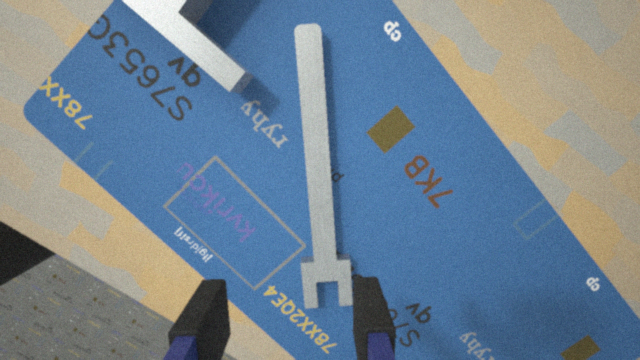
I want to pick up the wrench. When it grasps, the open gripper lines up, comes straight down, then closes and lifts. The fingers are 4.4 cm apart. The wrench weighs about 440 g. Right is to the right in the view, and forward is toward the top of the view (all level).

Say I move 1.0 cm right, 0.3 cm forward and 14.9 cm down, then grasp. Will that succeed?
Yes.

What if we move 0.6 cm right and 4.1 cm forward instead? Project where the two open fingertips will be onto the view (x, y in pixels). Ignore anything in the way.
(238, 197) and (373, 196)

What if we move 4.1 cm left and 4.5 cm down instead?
(169, 250) and (259, 249)

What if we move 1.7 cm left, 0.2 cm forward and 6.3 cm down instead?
(227, 231) and (308, 230)
